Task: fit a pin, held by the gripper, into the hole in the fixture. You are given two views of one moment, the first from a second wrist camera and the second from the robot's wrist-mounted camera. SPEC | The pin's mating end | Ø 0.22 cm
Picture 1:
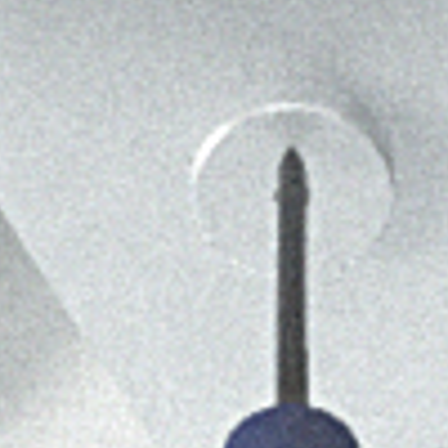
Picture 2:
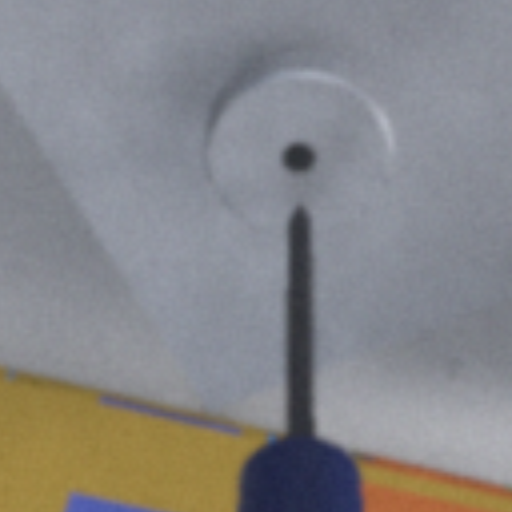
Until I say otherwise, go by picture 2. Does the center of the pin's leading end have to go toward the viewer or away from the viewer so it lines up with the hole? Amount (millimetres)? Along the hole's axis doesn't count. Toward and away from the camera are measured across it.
4.7 mm toward
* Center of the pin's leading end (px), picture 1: [291, 146]
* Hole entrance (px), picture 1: [293, 196]
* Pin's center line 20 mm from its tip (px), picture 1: [291, 291]
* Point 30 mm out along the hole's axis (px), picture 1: [293, 433]
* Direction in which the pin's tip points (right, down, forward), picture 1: [0.00, -0.53, 0.85]
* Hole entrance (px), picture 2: [298, 157]
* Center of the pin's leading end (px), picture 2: [300, 204]
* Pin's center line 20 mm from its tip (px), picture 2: [300, 333]
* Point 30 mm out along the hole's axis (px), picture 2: [298, 359]
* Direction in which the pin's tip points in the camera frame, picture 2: [0.00, -0.53, 0.85]
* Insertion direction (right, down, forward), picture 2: [0.00, -0.53, 0.85]
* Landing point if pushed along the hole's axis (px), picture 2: [300, 203]
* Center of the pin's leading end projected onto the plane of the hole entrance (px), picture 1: [291, 145]
